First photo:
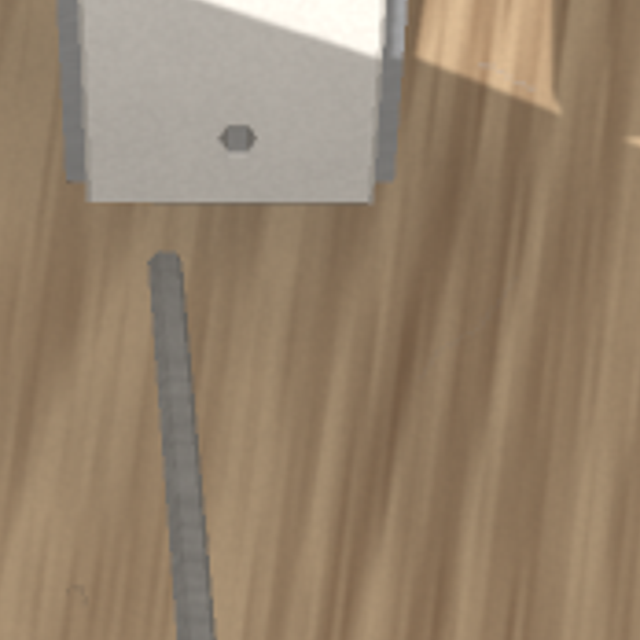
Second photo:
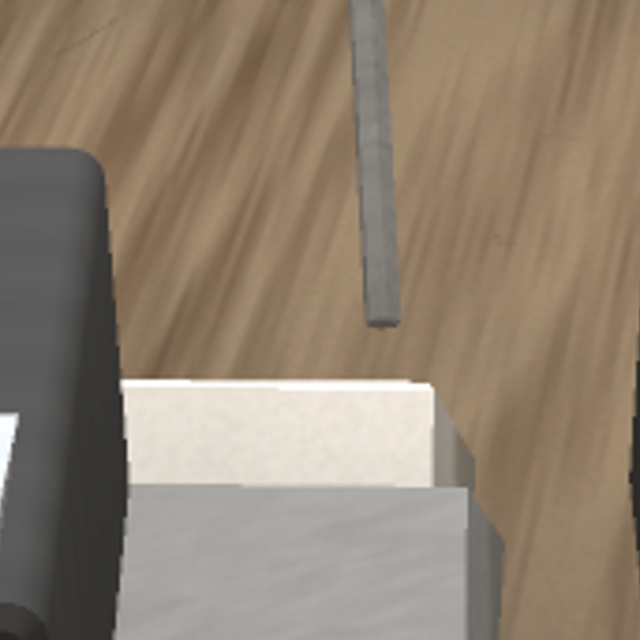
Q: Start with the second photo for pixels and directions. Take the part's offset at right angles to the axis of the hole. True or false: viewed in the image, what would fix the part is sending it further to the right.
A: False
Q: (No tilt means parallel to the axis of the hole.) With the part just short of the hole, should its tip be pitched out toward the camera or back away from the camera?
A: Back away from the camera
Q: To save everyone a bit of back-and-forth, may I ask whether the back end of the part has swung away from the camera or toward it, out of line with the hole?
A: Away
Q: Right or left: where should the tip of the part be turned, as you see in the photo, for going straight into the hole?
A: left
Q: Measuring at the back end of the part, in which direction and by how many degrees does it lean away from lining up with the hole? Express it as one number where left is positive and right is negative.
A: +4°
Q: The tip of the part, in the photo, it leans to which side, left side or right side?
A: right
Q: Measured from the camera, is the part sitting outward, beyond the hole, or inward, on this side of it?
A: Outward
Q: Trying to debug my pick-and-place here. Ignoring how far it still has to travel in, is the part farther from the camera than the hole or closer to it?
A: Farther
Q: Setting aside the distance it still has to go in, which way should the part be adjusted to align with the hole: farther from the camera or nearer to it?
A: Nearer
